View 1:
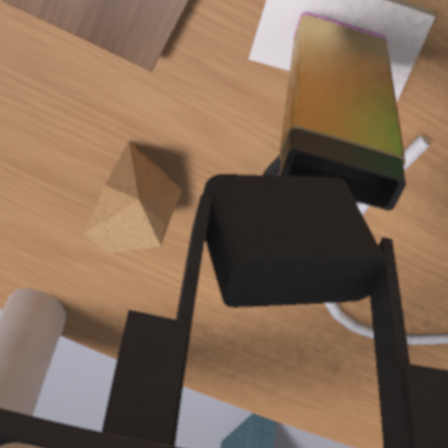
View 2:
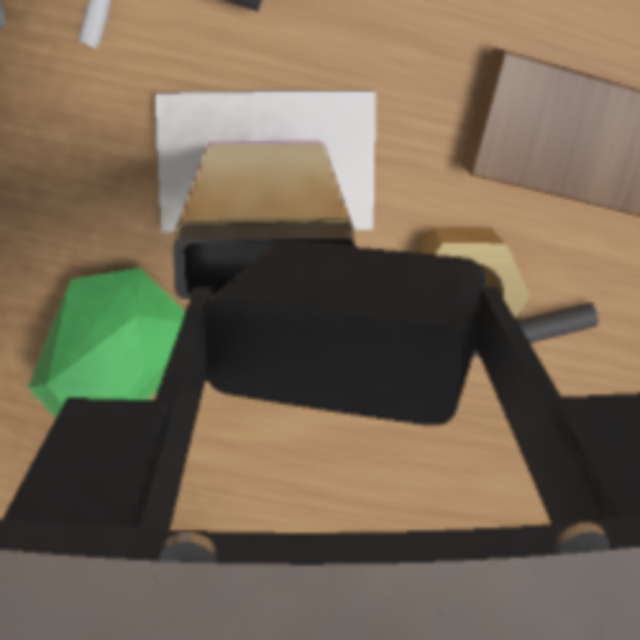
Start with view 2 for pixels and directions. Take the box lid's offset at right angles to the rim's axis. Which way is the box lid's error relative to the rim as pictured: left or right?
Right
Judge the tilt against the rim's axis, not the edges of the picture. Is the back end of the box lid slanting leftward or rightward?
It slants leftward.
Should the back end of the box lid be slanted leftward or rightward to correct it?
It should be slanted rightward.
